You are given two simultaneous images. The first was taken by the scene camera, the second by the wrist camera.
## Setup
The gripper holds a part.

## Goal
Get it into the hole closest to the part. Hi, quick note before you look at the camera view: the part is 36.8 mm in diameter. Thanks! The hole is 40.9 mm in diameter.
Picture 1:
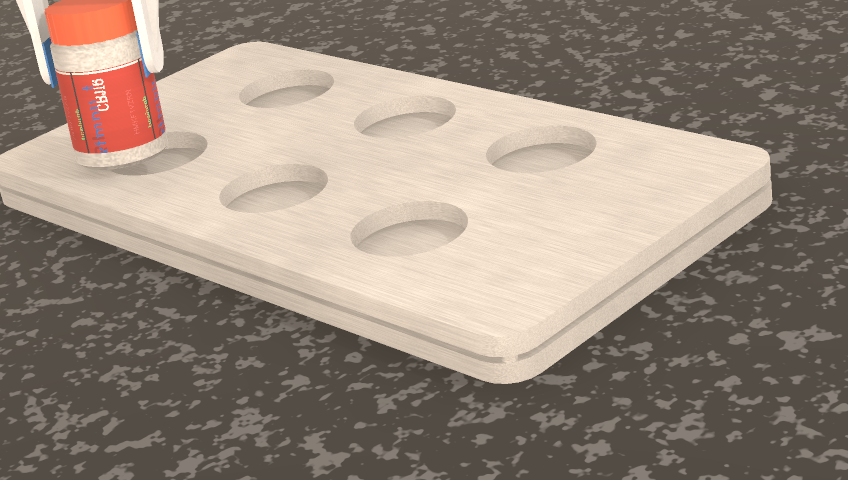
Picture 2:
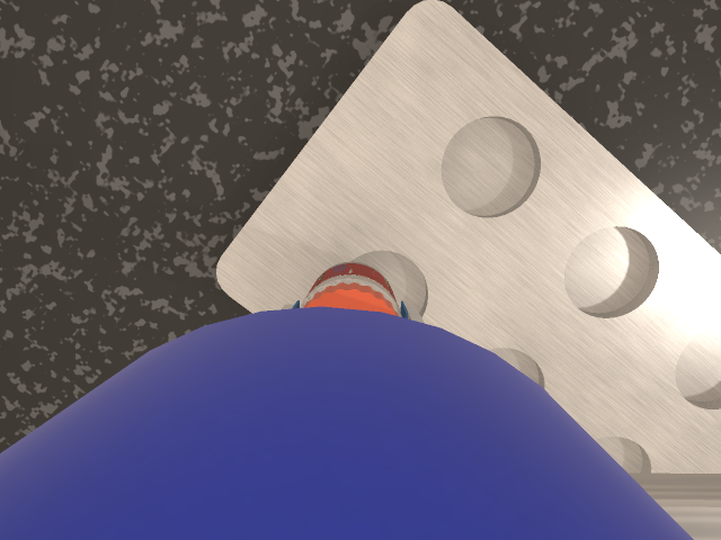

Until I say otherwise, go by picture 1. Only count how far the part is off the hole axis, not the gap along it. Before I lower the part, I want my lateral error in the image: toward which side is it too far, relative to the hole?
The left.

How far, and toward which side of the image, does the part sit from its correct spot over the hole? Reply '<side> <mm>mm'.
left 13.0mm

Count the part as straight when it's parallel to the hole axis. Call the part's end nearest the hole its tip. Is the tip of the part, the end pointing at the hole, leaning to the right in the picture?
No

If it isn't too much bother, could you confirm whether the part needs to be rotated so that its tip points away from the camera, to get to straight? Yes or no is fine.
Yes

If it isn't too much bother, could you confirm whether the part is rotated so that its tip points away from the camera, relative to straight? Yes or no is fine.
No

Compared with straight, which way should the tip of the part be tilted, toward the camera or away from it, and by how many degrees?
Away from the camera, 5°
